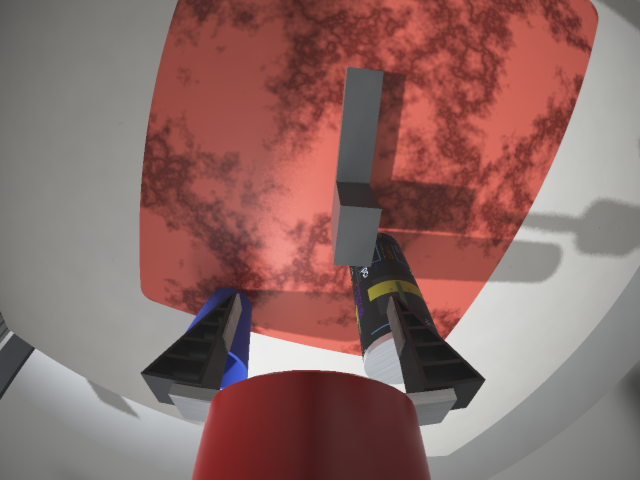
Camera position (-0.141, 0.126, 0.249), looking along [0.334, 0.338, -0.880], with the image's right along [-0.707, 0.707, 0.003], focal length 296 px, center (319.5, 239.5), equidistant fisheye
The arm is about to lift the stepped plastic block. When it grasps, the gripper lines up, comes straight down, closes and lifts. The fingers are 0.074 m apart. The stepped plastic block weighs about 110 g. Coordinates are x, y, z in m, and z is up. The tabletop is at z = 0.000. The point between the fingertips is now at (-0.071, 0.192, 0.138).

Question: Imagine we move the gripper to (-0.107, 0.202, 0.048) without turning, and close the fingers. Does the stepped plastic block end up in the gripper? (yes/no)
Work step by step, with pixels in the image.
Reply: Open fingertips: (309, 200) and (408, 204)
Their height above the table: 0.048 m
Way in: clear.
The fingers overlap it by 0.020 m from their tips.
Width at the pads: 0.028 m
Once gripped, the pads press on it head-on.
Weight: about 110 g
Center of mass: (354, 189), 0.001 m horizontally from the middle of where it's gripped
The pads can hold that.
Answer: yes

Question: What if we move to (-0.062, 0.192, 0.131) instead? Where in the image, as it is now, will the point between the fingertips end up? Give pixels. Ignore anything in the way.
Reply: (302, 304)

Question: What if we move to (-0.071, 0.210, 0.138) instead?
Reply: (338, 322)

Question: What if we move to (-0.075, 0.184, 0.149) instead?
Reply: (306, 306)

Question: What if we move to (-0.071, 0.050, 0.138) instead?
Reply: (89, 113)

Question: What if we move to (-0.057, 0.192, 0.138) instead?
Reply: (295, 318)

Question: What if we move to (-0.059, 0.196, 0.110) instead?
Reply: (305, 288)

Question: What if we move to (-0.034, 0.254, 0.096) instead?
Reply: (338, 338)

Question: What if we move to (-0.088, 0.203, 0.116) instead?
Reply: (350, 271)
